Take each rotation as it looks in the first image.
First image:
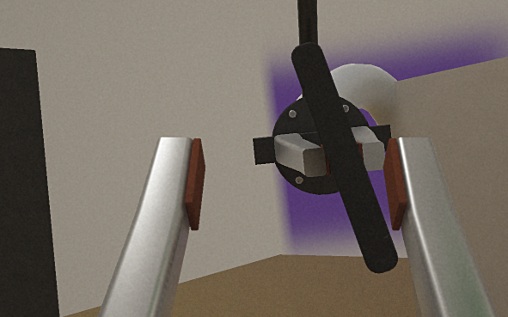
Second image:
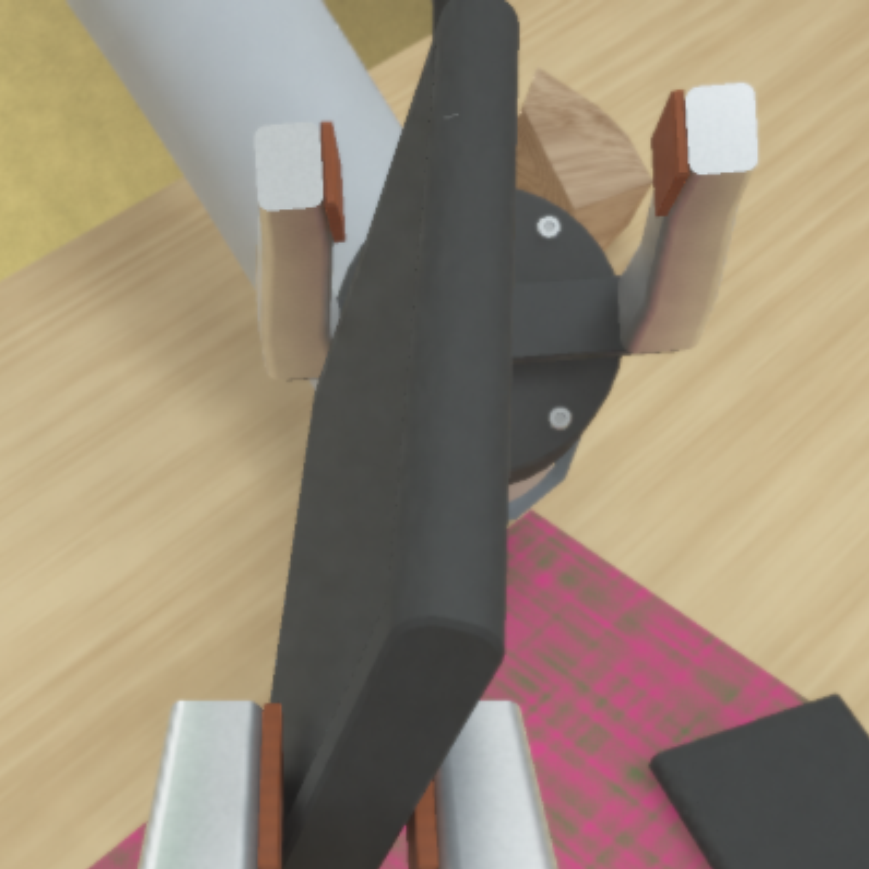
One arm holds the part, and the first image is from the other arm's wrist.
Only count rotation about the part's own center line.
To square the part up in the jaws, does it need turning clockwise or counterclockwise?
Clockwise
